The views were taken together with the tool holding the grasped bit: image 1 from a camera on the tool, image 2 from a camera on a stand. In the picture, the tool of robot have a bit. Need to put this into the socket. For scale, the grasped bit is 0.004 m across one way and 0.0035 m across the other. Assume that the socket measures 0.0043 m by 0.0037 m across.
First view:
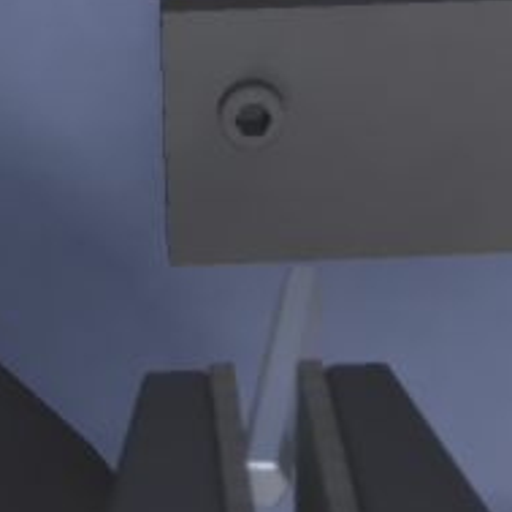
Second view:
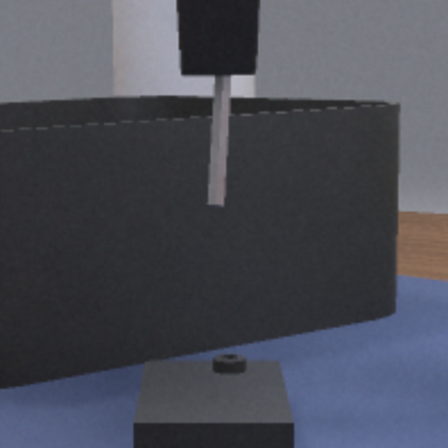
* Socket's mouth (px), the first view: x=253, y=120
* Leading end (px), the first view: x=303, y=283
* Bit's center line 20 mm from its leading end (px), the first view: x=281, y=387
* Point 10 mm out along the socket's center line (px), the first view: x=261, y=155
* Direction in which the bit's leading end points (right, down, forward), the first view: [0.17, -0.45, 0.88]
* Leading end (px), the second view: x=215, y=206
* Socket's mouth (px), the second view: x=229, y=356
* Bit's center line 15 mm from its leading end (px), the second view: x=219, y=136
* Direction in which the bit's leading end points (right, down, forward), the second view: [-0.06, 1.00, 0.00]
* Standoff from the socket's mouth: 33.1 mm
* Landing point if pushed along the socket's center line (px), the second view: x=216, y=358
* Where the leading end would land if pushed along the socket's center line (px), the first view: x=268, y=143
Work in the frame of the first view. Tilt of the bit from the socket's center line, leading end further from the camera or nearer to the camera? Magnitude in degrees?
6.3° further
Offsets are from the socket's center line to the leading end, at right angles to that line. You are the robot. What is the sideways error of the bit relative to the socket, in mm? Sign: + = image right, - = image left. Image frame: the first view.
+1.0 mm
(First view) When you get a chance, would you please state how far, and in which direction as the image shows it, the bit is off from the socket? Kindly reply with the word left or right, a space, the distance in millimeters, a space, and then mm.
right 1.0 mm
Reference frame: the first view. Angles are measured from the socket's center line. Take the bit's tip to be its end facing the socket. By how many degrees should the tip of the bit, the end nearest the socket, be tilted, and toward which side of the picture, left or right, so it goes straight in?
10.4° to the left
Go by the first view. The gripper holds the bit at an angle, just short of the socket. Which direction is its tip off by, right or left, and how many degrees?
Right, 10.4 degrees
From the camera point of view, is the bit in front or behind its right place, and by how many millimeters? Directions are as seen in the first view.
Behind, 3.1 mm
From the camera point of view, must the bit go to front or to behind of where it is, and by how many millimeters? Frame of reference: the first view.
To front, 3.1 mm
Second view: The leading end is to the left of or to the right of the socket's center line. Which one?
Left
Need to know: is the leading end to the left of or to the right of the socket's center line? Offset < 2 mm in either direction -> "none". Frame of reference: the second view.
Left
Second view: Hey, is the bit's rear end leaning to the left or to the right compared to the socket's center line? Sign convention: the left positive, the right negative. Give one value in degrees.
-3.6
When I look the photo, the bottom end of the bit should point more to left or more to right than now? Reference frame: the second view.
right
